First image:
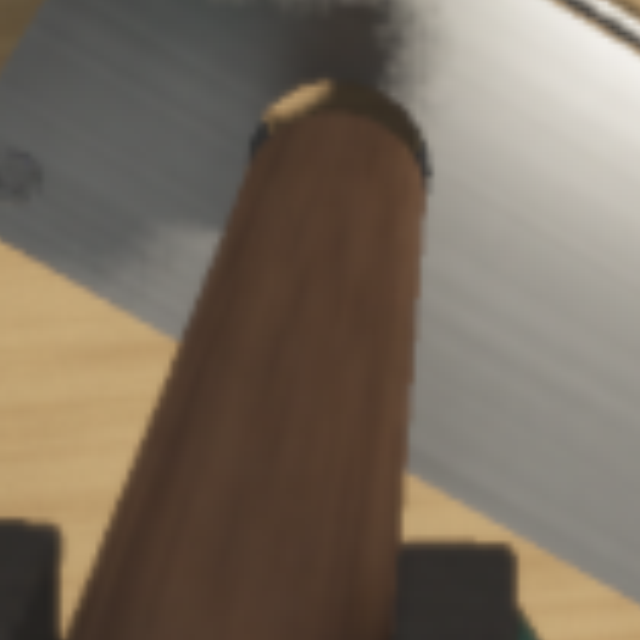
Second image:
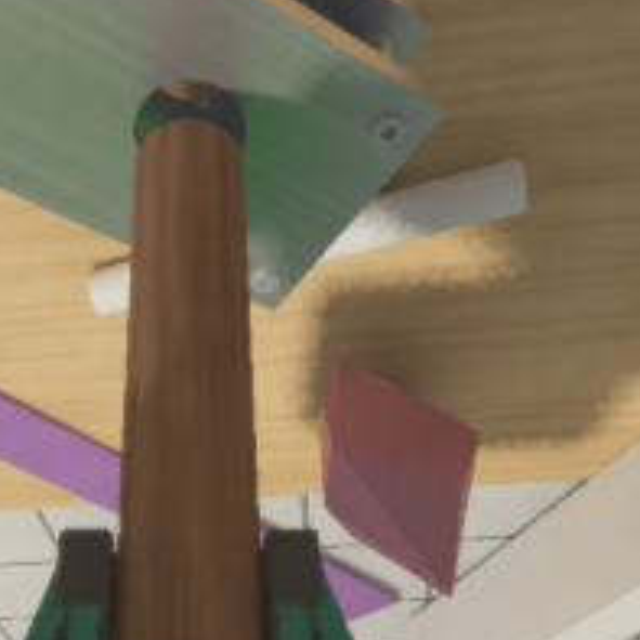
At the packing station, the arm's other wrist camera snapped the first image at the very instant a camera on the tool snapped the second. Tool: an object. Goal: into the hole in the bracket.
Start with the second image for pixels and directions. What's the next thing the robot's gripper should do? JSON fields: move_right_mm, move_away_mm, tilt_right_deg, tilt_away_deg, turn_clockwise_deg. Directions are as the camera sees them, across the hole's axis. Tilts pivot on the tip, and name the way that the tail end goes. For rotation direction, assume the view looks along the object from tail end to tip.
{"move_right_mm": 0.0, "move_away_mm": 0.0, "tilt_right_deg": -2, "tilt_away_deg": 1, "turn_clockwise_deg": 0}
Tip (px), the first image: [333, 201]
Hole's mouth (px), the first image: [338, 171]
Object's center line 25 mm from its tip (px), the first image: [303, 334]
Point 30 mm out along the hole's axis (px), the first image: [317, 312]
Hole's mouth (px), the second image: [190, 134]
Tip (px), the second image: [189, 170]
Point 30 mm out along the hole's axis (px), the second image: [183, 293]
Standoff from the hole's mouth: 7.5 mm
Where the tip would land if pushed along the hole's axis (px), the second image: [190, 134]
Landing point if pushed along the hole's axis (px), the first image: [338, 171]
